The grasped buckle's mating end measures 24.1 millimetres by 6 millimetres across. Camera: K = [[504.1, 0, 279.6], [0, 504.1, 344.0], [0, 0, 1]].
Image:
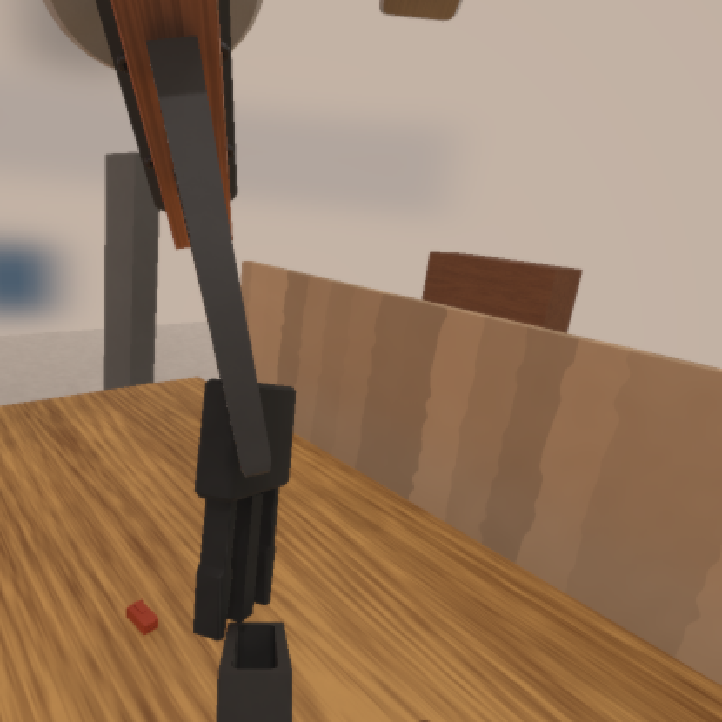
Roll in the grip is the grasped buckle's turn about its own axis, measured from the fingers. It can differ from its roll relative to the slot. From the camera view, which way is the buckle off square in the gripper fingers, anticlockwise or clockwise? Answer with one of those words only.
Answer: clockwise

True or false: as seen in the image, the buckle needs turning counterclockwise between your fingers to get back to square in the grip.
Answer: True

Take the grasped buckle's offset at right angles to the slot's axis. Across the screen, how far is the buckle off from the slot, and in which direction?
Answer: 4 mm to the left

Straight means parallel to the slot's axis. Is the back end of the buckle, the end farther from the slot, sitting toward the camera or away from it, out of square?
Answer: Toward the camera

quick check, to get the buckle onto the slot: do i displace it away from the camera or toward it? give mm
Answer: toward the camera, 12 mm

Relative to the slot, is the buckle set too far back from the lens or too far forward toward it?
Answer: Too far back from the lens, 12 mm.

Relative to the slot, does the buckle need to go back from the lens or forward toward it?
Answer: Forward toward the lens, 12 mm.

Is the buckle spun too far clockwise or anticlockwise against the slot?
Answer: clockwise

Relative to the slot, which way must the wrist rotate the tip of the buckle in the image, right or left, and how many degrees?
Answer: Right, 4 degrees
